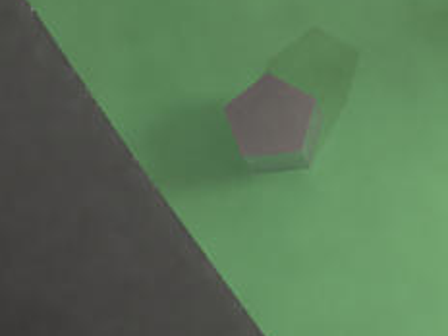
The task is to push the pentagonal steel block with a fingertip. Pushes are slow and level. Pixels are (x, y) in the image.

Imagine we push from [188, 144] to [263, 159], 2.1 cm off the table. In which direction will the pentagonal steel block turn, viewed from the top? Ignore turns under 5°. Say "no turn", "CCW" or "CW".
CCW
